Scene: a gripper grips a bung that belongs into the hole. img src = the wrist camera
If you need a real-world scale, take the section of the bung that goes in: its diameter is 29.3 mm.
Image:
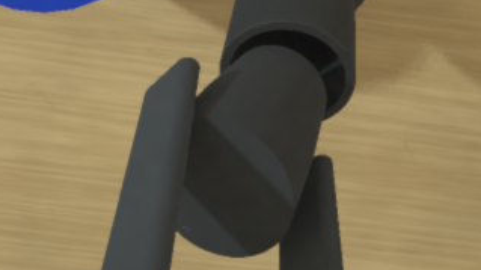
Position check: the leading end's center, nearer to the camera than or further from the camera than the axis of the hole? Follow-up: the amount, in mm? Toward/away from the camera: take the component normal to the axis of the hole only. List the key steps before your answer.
Leading end at [277, 91], hole at [286, 76]
Gap along the axis ≈ 3.9 mm
Pushed straight in, it lands at [278, 81]
Its miss has a component of 5.2 px further from the camera
Scale that way ≈ 3.04 px/mm
Offset = 5.2 / 3.04 = 1.7 mm
Answer: 1.7 mm further
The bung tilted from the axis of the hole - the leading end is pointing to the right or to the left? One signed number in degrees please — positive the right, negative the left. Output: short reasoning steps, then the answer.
Leading end at [277, 91]
30 mm back along its center line: [234, 161]
If it were straight, that would be at [264, 190]
The difference has a component of 32.8 px to the left
At about 4.75 px/mm, that's 32.8 / 4.75 = 6.9 mm
Its back end leans asin(6.9 / 30) = 13° that way, so its leading end points to the right
Answer: 13
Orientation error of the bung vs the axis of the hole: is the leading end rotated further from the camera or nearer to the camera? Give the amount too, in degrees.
11 deg further
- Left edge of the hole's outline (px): [228, 68]
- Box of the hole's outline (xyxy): [229, 29, 345, 120]
